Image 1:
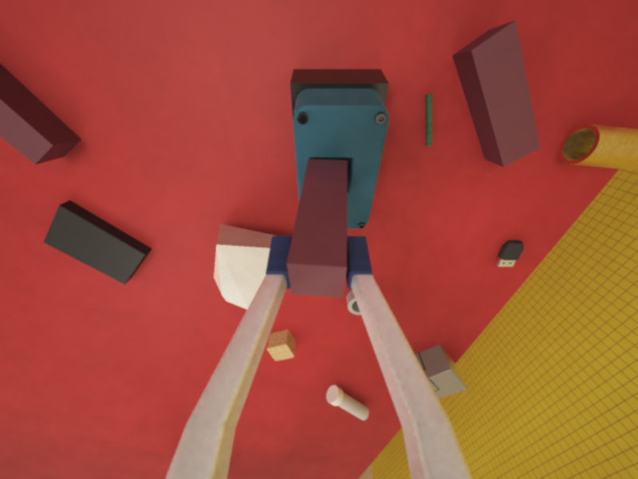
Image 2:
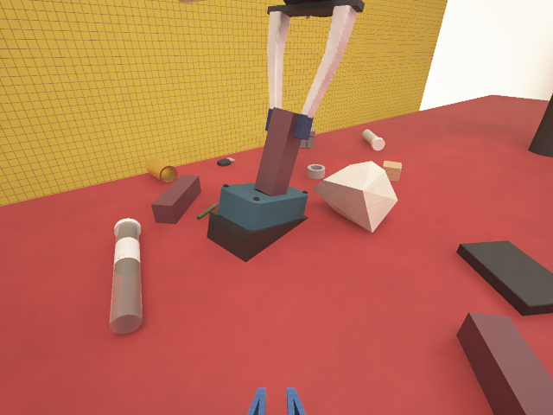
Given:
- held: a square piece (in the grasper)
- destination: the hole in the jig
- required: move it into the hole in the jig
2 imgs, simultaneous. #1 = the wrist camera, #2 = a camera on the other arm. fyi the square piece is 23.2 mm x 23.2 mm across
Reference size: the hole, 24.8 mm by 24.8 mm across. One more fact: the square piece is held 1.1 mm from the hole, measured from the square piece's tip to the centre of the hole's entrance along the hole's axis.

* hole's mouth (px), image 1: [330, 176]
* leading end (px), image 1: [327, 176]
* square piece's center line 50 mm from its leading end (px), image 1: [321, 234]
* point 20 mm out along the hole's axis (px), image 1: [332, 196]
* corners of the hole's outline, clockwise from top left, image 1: [310, 158], [352, 158], [348, 192], [311, 192]
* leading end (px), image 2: [270, 191]
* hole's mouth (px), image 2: [269, 191]
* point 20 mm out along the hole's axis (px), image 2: [272, 171]
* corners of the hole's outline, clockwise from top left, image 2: [251, 188], [267, 186], [285, 193], [270, 196]
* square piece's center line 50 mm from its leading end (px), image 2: [283, 141]
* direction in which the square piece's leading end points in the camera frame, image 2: [-0.25, 0.91, 0.34]
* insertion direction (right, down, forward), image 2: [-0.19, 0.93, 0.30]
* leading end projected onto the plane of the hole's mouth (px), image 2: [270, 192]
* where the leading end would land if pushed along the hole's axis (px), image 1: [327, 175]
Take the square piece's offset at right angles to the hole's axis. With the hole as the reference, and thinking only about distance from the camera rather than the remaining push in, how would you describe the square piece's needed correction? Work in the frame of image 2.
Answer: Further from the camera
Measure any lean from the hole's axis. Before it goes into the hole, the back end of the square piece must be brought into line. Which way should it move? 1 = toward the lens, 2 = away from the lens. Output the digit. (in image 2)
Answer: 2
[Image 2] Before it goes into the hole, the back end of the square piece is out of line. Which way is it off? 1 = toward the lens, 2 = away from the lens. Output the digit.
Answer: 1
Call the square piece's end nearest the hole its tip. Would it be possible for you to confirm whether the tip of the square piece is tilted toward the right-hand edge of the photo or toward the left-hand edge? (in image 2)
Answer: It is tilted toward the left-hand edge.
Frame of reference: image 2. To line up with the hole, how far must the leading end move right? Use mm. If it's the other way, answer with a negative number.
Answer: -1.3
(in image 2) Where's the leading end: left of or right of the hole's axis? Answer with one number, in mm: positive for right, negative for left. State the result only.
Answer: 1.3
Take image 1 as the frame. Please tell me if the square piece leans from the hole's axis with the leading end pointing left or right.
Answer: right
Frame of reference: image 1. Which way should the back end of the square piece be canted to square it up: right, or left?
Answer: It should be canted right.
